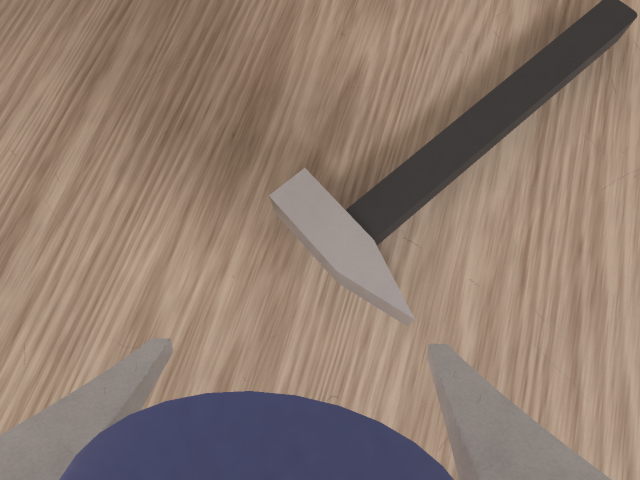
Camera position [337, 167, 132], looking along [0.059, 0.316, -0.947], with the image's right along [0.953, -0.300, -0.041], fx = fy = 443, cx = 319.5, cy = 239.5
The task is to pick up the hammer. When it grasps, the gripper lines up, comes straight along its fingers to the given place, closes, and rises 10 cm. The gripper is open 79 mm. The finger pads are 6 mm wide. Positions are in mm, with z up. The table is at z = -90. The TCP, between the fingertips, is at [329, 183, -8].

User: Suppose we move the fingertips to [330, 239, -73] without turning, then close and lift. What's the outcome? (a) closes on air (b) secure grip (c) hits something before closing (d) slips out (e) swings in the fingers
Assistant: c

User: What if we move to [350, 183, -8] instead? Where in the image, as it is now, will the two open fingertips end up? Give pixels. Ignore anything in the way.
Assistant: [237, 324] and [491, 329]

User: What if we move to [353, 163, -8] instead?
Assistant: [262, 383] and [529, 390]

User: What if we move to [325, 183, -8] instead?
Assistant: [160, 348] and [415, 354]

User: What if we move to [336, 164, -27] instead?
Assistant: [221, 396] and [456, 402]

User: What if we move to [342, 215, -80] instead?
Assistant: [236, 286] and [398, 288]

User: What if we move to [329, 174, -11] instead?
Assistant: [181, 373] and [436, 379]

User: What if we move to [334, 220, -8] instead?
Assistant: [165, 233] and [399, 235]
